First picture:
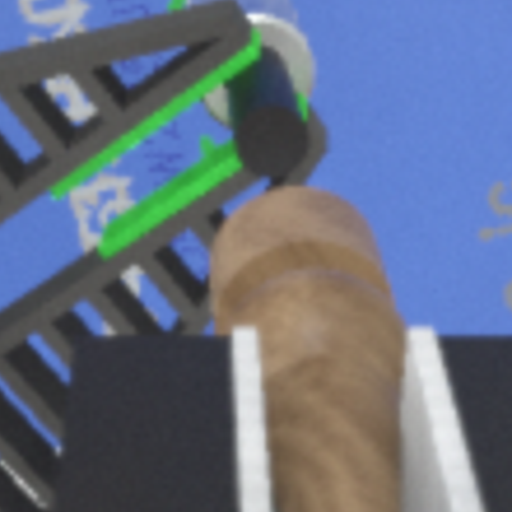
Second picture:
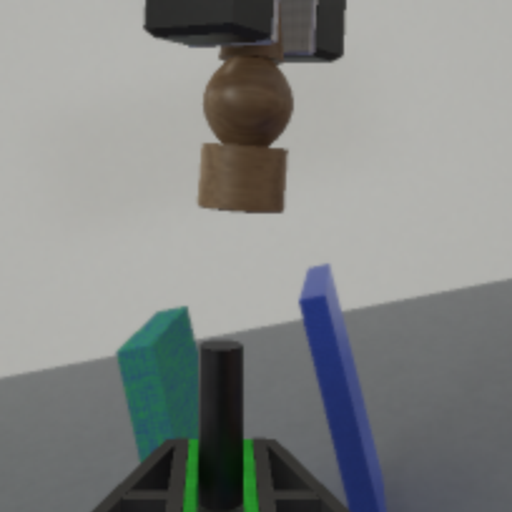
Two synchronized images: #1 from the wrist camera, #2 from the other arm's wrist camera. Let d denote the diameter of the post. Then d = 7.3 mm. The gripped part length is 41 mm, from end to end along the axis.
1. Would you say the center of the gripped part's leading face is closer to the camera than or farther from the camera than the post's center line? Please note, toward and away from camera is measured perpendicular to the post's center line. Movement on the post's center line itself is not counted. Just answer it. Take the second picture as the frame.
closer
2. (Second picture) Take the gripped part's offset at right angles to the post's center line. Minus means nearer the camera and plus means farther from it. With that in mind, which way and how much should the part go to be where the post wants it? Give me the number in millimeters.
+2.0 mm
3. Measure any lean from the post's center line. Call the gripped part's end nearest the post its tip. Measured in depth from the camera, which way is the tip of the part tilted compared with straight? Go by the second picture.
Away from the camera
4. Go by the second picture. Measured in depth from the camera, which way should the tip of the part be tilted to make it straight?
Toward the camera
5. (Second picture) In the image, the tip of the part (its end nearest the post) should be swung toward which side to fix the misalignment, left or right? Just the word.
right
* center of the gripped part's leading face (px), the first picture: (293, 264)
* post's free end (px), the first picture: (271, 142)
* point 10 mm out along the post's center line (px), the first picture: (279, 175)
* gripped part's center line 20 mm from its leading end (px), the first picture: (317, 385)
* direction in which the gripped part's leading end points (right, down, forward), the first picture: [-0.03, -0.59, 0.81]
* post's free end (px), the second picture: (220, 344)
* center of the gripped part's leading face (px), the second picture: (240, 209)
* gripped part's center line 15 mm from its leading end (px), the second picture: (246, 119)
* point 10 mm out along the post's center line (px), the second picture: (220, 283)
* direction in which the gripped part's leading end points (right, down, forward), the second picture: [-0.08, 0.99, -0.08]
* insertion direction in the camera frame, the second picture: [0.00, 0.99, -0.13]
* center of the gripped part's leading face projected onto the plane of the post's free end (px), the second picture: (240, 347)
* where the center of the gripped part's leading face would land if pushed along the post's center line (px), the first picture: (274, 180)
